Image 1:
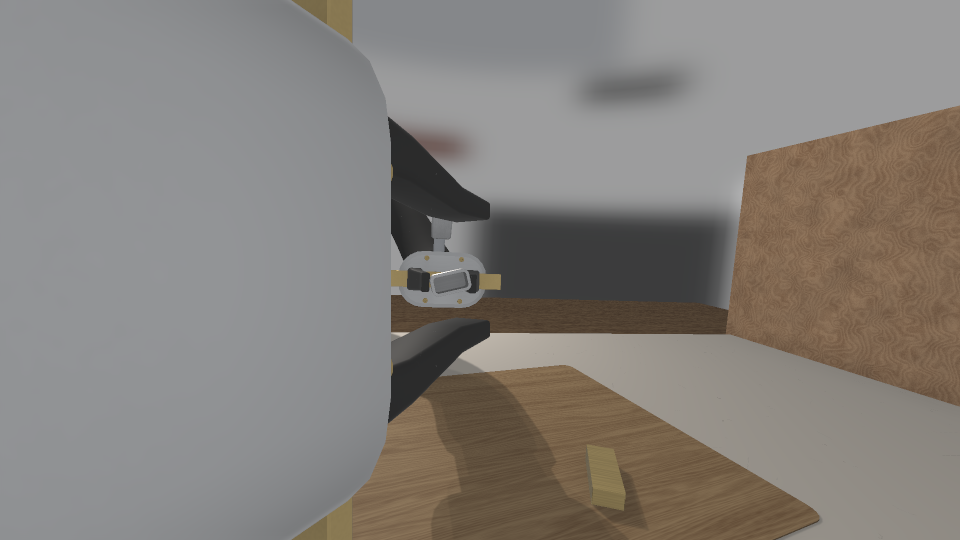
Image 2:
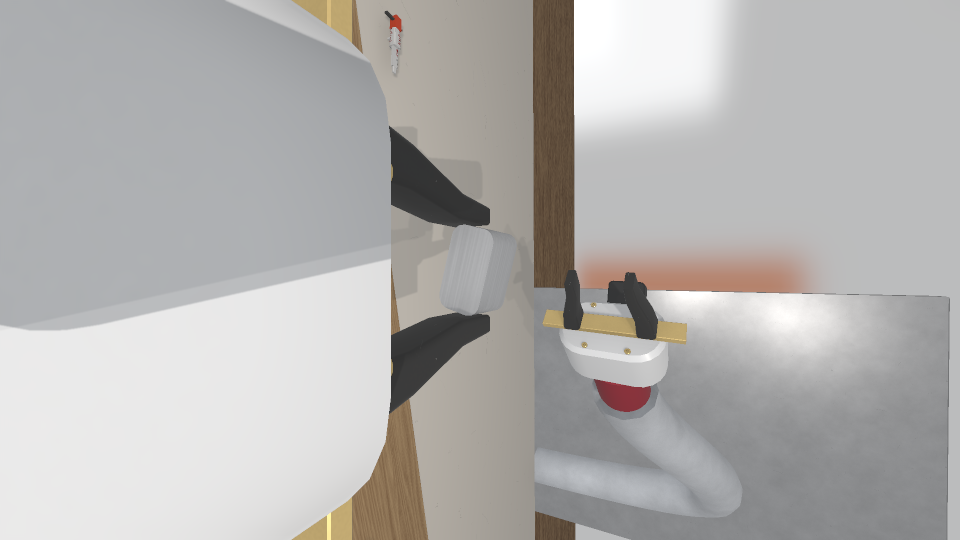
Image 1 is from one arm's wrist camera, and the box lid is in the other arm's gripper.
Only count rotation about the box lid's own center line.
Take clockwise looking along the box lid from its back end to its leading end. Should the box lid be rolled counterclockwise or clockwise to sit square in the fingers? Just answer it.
Counterclockwise
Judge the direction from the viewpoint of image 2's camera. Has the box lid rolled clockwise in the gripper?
Yes
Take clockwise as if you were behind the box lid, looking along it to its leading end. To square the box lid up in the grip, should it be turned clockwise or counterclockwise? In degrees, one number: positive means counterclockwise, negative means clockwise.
15
